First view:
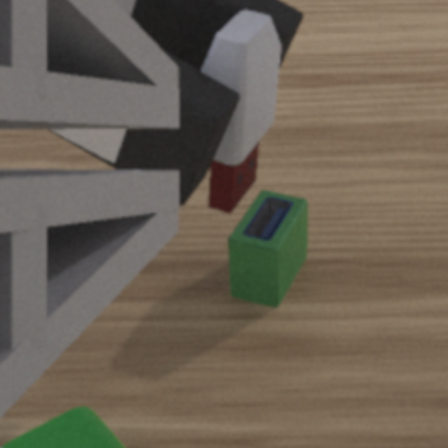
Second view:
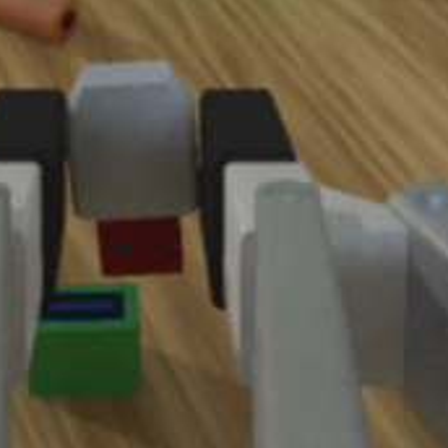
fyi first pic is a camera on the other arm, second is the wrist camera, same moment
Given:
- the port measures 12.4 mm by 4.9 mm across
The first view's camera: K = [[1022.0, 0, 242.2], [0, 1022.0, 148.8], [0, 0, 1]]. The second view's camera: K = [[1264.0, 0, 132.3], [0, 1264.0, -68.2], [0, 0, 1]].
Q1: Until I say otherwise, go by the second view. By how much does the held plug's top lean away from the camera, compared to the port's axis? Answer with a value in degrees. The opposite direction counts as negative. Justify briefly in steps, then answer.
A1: Tip at (142,266)
30 mm back along its center line: (127,94)
If it were straight, that would be at (138,105)
The difference has a component of 11.6 px away from the camera
At about 4.69 px/mm, that's 11.6 / 4.69 = 2.5 mm
Its top leans asin(2.5 / 30) = 5° that way, so its tip points toward the camera
Answer: +5
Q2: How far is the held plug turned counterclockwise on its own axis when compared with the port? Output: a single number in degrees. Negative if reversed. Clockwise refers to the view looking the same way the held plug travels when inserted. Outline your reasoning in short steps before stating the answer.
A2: Across its tip, its midline runs from (101,268) to (183,263)
Matched to the port, that would run from (101,268) to (183,263)
So it's rolled about 0°
Answer: 0
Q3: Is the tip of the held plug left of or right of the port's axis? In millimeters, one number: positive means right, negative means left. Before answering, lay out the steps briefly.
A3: Tip at (142,266), port at (81,306)
Gap along the axis ≈ 11.5 mm
Pushed straight in, it lands at (144,320)
Its miss has a component of 62.2 px right
Scale that way ≈ 6.59 px/mm
Offset = 62.2 / 6.59 = 9.4 mm
Answer: +9.4
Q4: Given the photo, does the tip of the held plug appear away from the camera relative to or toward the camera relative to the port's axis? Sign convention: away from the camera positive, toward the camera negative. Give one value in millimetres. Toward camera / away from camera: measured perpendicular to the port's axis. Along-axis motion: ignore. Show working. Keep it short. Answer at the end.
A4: The second view: tip at (142,266), port at (81,306)
The first view: tip at (232,194), port at (268,218)
Let g be the gap along the axis, d the offset away from the second view's camera, and s the offset to the right in the second view
s ≈ 9.4 mm
In the second view it looks 4.9 mm out along the axis: 0.68 g + 0.74 d - 0.03 s = 4.9
In the first view it looks 4.4 mm out along the axis: 0.8 g - 0.2 d - 0.57 s = 4.4
Solving: g = 11.3 mm, d = -3.4 mm
Answer: -3.4
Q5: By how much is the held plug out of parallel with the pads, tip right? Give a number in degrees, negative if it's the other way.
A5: +4
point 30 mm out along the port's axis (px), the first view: (265,82)
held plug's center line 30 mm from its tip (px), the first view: (242,45)
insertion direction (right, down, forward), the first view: [0.03, 0.83, 0.55]
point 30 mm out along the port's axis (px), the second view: (71,156)
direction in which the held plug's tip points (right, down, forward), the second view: [0.07, 0.89, 0.45]
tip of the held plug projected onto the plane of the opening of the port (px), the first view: (234,243)
